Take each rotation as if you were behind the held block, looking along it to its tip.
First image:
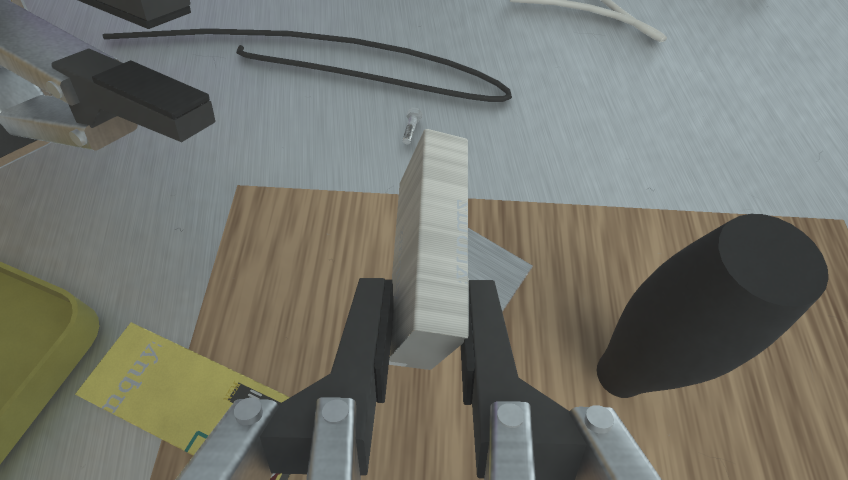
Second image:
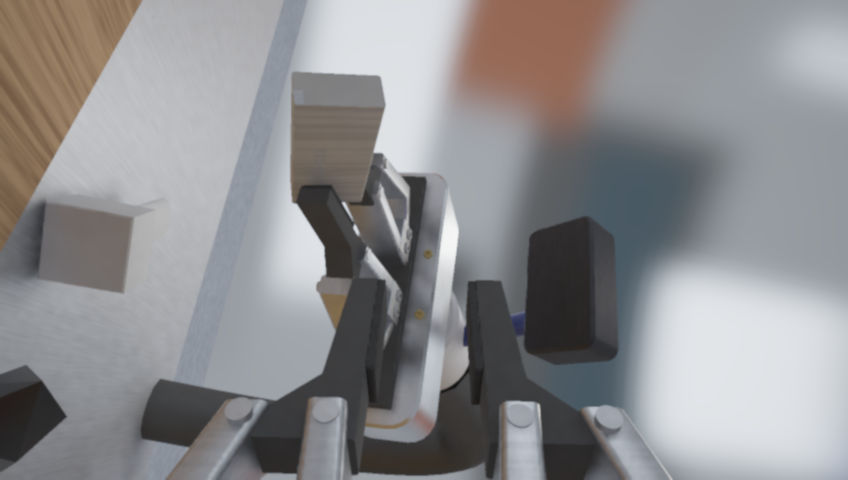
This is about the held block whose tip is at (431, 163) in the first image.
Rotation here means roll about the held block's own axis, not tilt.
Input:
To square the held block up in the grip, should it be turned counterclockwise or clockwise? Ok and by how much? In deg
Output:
Counterclockwise, 18 degrees

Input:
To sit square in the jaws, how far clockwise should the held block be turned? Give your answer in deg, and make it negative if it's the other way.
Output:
-18

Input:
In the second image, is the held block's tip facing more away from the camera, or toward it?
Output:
Toward
